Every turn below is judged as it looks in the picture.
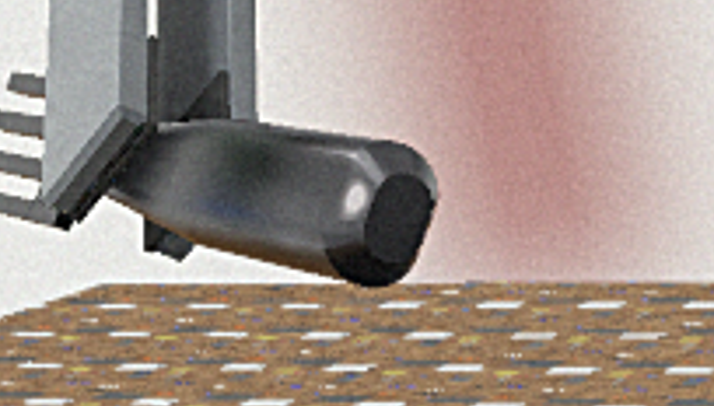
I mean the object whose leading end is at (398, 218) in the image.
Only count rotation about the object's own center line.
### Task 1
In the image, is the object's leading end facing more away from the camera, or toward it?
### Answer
Toward
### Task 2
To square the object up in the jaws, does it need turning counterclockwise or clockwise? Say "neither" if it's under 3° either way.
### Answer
neither
